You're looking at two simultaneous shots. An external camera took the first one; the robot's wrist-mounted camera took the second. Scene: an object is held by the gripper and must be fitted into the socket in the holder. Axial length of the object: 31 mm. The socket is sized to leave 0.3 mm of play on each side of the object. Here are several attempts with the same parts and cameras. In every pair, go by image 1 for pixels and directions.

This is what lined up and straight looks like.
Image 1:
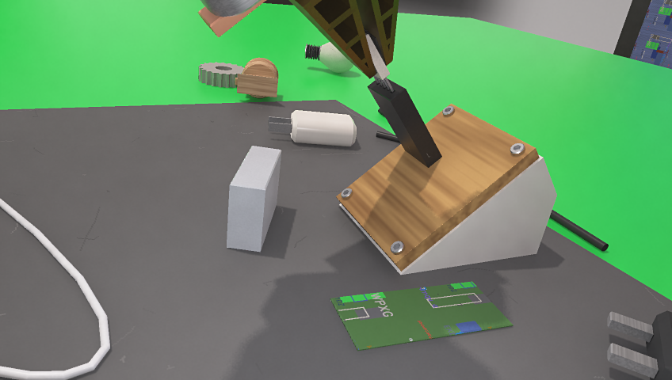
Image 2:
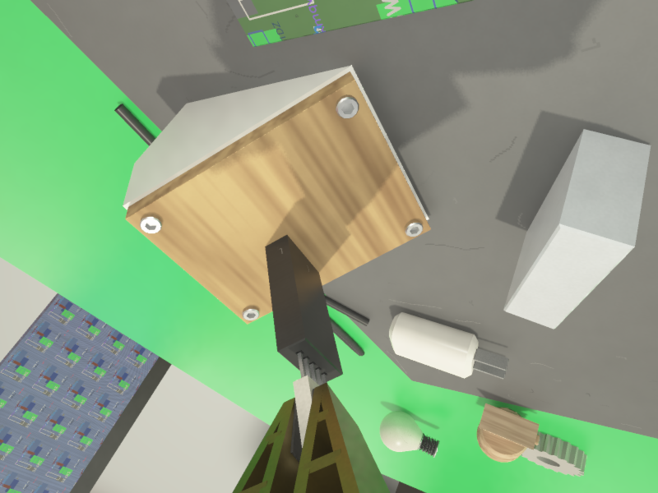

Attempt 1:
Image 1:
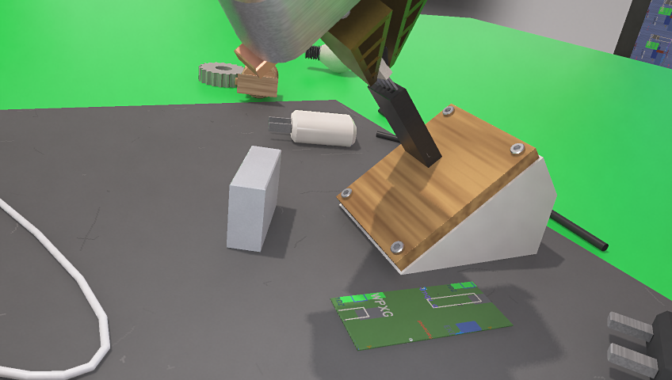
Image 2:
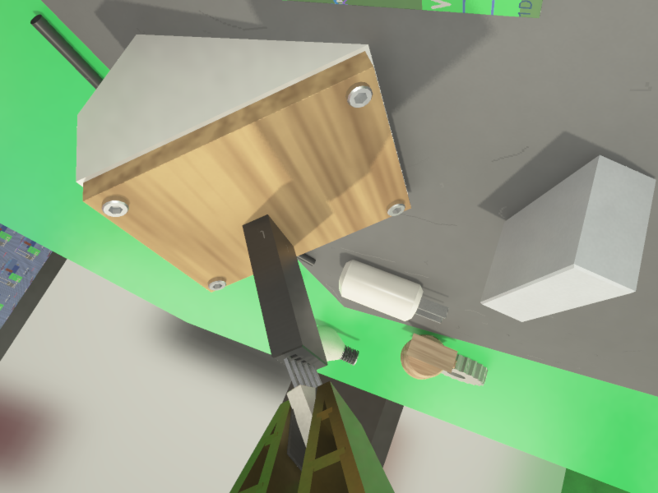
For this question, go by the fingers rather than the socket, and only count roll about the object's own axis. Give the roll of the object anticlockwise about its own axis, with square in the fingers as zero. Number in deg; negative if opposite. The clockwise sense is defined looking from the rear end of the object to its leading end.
6
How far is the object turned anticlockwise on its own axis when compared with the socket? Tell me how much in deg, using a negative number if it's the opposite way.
12
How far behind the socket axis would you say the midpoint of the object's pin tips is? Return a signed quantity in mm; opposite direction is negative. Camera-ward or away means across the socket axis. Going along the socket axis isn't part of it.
-2.2
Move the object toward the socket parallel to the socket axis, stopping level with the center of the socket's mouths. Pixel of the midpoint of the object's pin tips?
[387, 88]

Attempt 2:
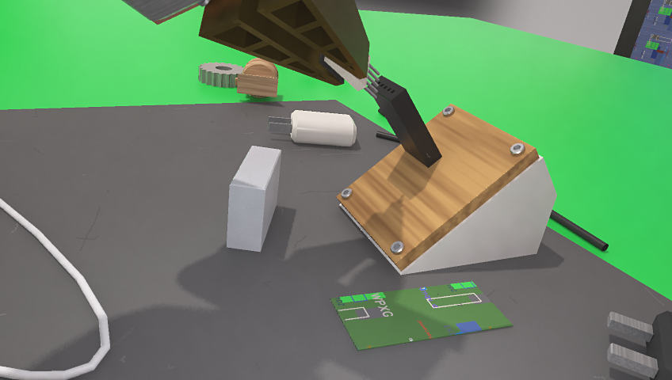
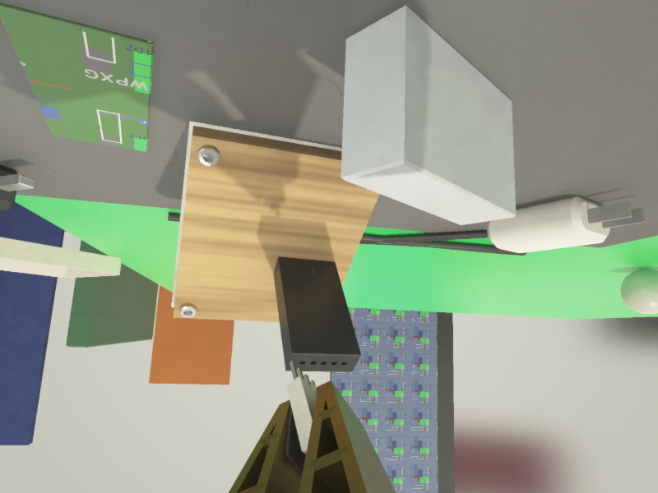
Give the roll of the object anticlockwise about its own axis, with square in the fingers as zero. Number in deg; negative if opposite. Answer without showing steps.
3
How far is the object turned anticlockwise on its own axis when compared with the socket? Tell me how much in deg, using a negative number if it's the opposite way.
-43
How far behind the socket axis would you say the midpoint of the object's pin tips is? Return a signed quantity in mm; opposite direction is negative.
-9.8
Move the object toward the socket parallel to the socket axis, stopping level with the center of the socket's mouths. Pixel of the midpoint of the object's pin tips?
[385, 99]

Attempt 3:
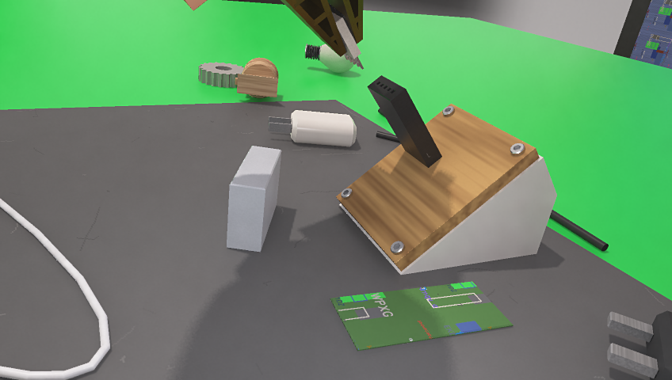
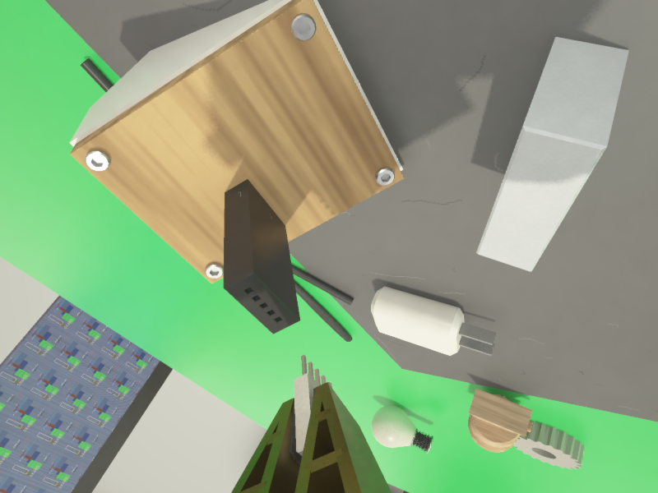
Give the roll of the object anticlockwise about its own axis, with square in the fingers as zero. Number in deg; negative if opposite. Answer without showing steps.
3
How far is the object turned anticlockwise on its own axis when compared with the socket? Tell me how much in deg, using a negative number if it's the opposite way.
3
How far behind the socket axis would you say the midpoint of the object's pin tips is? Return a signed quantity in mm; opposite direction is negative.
26.2
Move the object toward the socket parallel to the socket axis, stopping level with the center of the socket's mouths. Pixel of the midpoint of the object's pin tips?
[360, 72]

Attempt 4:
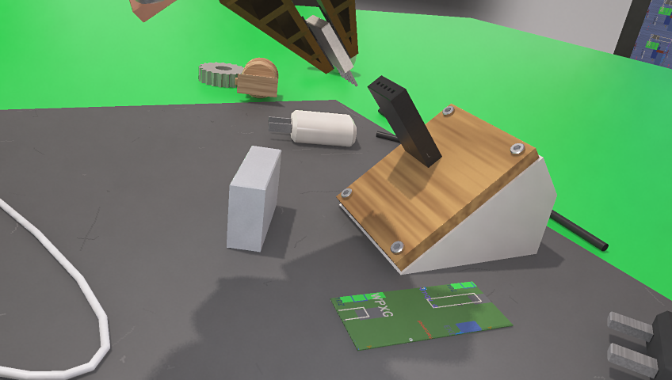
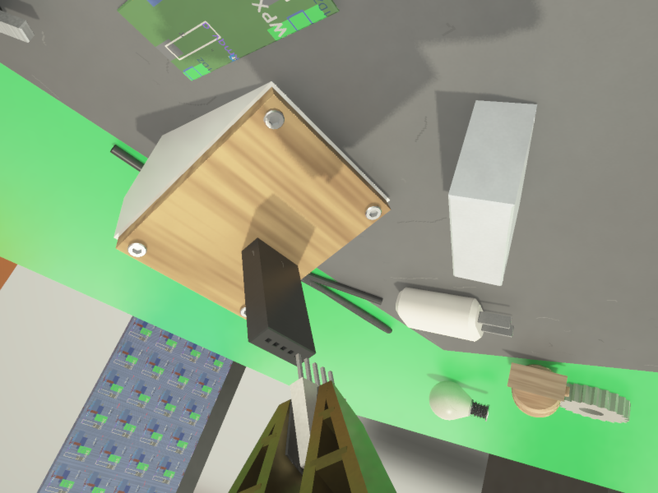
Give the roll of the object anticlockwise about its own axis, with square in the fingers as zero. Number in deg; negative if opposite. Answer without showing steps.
12
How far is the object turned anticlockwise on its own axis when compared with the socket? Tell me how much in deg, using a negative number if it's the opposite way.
0
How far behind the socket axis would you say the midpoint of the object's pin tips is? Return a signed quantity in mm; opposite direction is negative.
-7.3
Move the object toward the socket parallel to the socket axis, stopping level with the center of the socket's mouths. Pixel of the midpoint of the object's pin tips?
[366, 108]
